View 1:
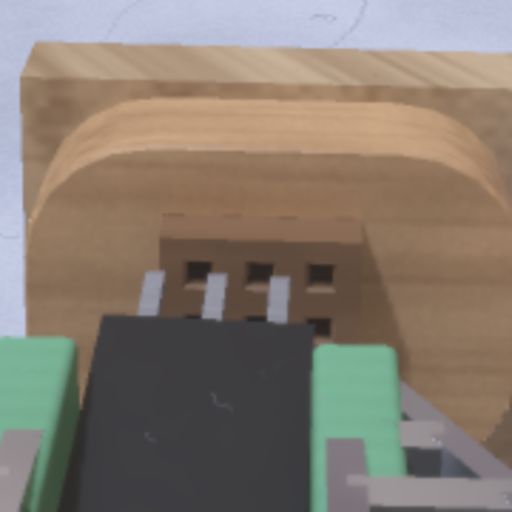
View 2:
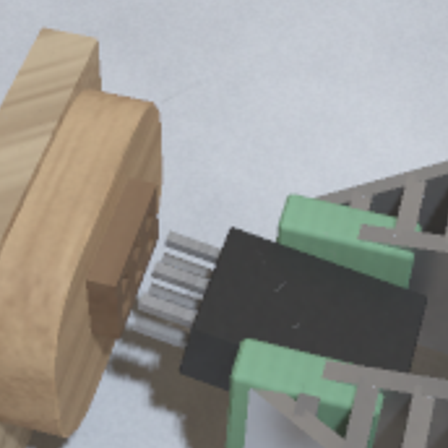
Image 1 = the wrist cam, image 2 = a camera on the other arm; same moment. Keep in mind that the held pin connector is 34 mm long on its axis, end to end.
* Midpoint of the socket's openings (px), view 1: (259, 303)
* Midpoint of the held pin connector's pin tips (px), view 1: (217, 306)
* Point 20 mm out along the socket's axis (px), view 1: (250, 461)
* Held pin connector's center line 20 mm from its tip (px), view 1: (191, 506)
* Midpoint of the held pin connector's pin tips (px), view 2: (151, 279)
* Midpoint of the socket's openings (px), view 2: (138, 261)
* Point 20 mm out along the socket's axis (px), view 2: (286, 294)
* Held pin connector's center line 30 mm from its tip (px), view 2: (371, 358)
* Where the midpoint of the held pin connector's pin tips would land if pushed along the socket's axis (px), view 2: (130, 275)
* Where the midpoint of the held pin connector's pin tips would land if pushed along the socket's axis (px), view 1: (219, 286)
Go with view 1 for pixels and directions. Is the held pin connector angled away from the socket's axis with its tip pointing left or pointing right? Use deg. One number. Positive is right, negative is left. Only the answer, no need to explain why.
1.4
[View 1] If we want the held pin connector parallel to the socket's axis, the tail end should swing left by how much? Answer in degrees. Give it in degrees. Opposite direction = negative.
-1.4
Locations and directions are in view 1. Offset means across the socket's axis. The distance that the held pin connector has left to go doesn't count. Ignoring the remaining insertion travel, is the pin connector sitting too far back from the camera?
No.
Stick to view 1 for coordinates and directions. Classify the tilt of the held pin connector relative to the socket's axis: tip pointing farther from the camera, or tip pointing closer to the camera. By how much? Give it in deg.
Closer, 9.6°
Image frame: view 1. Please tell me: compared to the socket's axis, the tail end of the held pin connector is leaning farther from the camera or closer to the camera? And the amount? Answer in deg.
Farther, 9.6°
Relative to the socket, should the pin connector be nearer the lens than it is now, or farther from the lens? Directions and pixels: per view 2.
Farther
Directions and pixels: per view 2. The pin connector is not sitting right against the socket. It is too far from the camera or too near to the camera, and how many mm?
Too near to the camera, by 3 mm.
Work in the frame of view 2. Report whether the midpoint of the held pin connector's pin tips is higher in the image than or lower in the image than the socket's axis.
Lower
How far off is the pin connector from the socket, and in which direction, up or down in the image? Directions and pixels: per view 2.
2 mm down
